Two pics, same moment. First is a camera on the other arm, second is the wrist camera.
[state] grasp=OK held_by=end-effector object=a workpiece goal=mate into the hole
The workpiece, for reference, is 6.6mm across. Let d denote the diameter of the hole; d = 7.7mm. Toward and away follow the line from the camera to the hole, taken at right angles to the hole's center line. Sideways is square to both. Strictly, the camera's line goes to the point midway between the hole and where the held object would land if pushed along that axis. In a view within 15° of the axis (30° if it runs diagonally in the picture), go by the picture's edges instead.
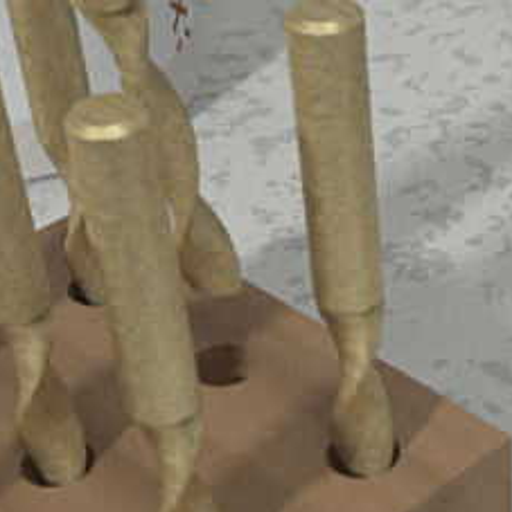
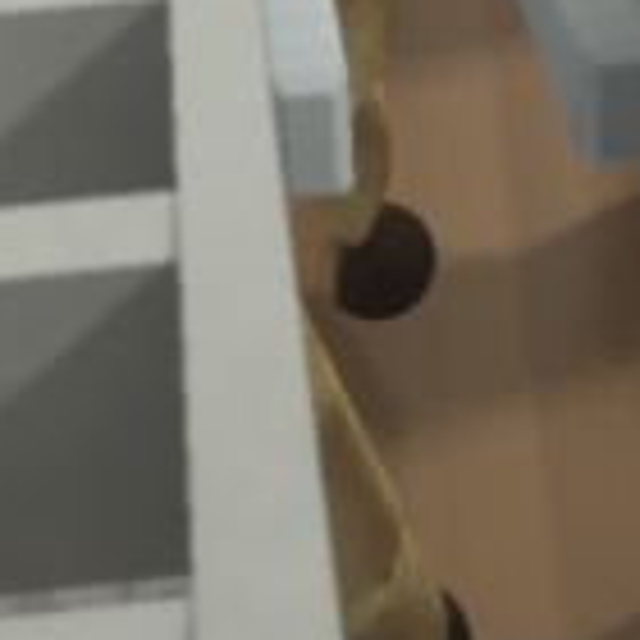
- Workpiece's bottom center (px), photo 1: [215, 285]
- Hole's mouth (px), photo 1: [223, 365]
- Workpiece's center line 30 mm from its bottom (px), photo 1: [125, 44]
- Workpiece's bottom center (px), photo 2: [336, 197]
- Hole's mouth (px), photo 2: [377, 260]
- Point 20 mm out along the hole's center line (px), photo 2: [315, 109]
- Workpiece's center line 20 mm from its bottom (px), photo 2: [337, 17]
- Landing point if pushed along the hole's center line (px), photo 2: [366, 267]
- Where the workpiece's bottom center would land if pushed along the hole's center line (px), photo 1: [226, 360]
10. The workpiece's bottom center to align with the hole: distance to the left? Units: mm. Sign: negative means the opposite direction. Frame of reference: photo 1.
0.4
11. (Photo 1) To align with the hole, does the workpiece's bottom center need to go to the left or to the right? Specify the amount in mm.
Left, 0.4 mm
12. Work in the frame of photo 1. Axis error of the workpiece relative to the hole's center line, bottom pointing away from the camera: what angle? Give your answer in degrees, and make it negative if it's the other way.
7
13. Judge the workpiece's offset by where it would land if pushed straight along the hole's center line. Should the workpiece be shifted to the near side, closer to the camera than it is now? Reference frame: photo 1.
Yes
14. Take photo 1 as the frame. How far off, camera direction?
0.7 mm too far from the camera.
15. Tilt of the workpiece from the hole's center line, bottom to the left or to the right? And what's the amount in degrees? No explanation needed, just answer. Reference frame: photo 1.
Right, 9°
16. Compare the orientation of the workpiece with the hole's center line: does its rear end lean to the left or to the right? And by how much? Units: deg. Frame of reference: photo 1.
Left, 9°
